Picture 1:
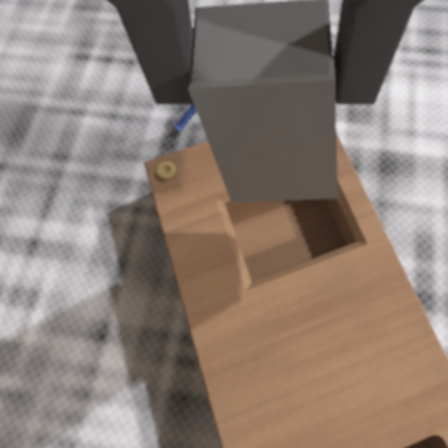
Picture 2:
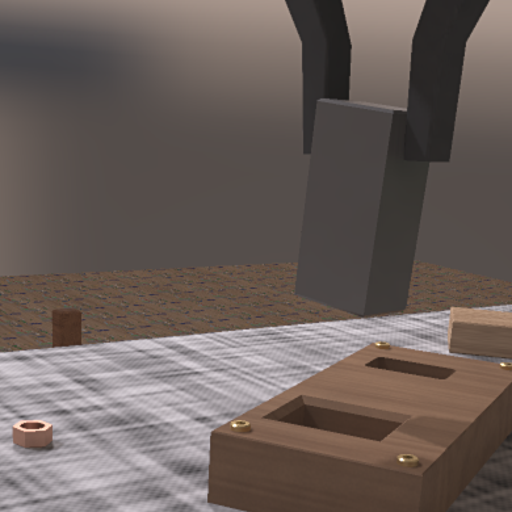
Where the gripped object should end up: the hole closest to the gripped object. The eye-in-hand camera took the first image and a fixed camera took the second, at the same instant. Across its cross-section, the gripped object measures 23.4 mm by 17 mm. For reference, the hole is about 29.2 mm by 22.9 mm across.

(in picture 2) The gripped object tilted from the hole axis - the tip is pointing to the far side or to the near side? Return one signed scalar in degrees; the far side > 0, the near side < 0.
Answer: 2
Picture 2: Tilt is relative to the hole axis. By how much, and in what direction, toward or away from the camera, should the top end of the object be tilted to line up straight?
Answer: 2° away from the camera
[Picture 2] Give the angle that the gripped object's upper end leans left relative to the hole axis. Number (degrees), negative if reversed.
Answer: -3
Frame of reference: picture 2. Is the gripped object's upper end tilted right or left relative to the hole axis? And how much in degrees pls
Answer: Right, 3 degrees
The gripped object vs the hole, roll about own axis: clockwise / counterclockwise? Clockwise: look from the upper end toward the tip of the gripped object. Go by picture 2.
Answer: Clockwise
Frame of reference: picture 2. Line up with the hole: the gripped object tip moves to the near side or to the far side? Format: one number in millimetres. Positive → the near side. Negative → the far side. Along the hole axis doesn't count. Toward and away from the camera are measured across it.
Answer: -1.0
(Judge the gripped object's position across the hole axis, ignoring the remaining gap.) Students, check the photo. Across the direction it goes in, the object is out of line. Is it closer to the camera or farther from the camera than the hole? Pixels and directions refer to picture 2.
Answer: Closer
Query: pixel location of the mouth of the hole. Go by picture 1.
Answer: x=289, y=219
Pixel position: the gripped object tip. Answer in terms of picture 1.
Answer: x=283, y=166
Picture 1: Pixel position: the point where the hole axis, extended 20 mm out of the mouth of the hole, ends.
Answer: x=287, y=188
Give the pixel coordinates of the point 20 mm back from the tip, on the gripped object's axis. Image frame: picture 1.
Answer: x=275, y=123
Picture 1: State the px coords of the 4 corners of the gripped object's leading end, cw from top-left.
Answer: x=236, y=138, x=330, y=133, x=334, y=196, x=235, y=200
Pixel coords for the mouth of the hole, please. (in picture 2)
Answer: x=338, y=416
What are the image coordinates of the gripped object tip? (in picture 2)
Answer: x=349, y=303
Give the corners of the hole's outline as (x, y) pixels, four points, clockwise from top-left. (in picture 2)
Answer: x=271, y=417, x=305, y=397, x=403, y=416, x=376, y=438
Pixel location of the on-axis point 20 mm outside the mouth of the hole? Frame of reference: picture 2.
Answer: x=345, y=343
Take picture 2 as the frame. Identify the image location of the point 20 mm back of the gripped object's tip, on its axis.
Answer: x=360, y=224
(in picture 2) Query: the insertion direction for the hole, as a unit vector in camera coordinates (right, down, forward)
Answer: [-0.07, 0.94, 0.35]
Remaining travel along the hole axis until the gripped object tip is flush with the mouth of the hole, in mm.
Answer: 30.6 mm
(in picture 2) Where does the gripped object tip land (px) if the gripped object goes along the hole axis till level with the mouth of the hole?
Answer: x=339, y=417
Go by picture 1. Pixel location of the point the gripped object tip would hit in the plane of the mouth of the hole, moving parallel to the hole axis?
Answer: x=286, y=216
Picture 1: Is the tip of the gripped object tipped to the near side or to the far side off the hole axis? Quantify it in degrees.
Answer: 0 degrees
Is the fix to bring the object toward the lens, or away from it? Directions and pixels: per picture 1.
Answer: Toward the lens, 0.7 mm.
